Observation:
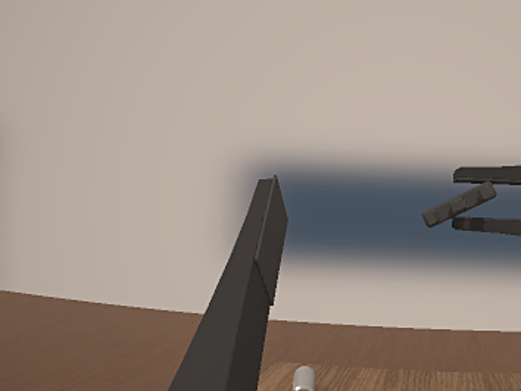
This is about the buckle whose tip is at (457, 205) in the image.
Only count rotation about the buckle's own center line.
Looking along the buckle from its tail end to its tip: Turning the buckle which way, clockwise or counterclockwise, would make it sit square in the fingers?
counterclockwise
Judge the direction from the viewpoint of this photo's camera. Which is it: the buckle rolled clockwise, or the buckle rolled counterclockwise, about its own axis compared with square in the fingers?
counterclockwise
